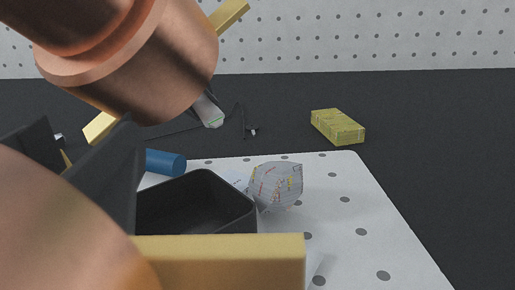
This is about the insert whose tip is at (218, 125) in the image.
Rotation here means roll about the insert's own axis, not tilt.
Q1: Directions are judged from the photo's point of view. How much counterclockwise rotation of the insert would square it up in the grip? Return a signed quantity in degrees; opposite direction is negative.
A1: +24
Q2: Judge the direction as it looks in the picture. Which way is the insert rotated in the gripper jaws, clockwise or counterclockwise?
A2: clockwise
